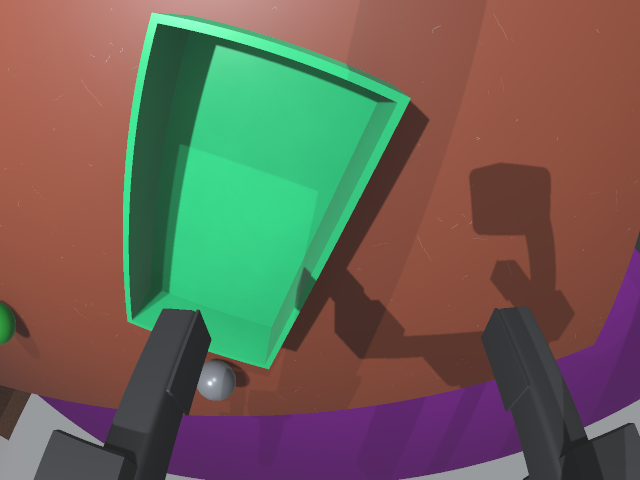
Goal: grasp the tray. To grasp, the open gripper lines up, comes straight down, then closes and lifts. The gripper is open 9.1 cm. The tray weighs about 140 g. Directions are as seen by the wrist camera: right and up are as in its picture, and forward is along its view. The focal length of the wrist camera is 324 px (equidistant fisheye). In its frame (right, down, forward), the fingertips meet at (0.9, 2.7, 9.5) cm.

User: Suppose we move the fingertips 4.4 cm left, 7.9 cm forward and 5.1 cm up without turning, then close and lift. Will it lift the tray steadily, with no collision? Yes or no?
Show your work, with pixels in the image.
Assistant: Open fingertips: (181, 199) and (338, 195)
Their height above the table: 1.1 cm
Way in: a finger hits the tray at (340, 216).
Answer: No

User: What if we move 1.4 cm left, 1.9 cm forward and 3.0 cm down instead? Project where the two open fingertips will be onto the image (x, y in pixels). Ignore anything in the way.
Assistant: (194, 380) and (422, 386)

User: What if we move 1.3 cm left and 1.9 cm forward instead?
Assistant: (190, 311) and (431, 314)

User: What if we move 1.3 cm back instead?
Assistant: (191, 335) and (507, 333)

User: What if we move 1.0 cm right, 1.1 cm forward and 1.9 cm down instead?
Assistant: (246, 367) and (491, 361)

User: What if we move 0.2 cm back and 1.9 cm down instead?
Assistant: (208, 382) and (484, 379)

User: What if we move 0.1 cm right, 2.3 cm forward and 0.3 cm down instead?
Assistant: (227, 317) and (460, 316)

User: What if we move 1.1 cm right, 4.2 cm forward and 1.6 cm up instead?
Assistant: (261, 264) and (465, 263)

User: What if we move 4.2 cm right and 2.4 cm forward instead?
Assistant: (333, 311) and (540, 301)
